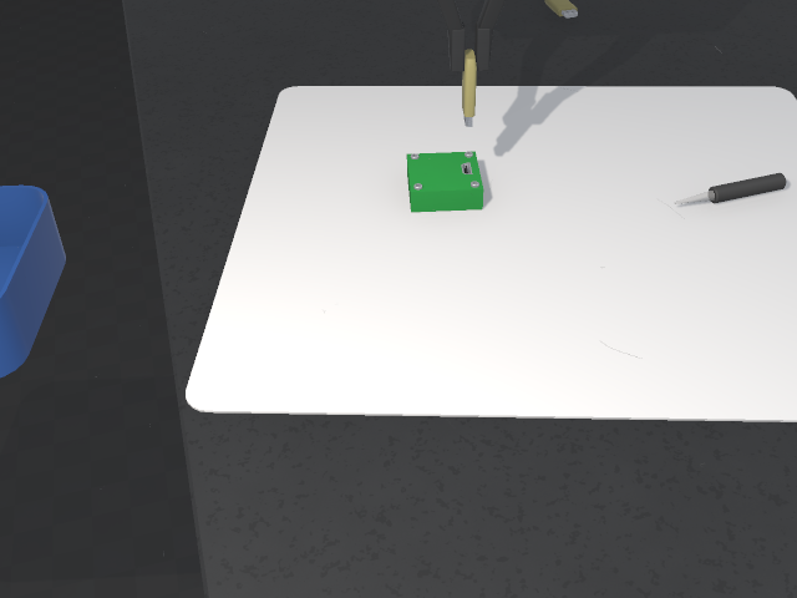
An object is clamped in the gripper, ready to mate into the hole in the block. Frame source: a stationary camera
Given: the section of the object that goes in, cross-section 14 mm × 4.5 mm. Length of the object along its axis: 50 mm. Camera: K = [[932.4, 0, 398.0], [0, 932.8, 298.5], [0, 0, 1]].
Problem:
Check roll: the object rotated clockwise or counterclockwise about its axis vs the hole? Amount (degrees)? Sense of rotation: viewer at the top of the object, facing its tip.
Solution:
Hard to tell from this view: somewhere between 18 degrees clockwise and 11 degrees counterclockwise. I'd look again from closer, or from another side.

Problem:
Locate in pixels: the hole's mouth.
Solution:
[466, 168]

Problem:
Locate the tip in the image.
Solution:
[467, 122]

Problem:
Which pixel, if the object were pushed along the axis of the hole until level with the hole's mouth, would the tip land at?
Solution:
[466, 168]
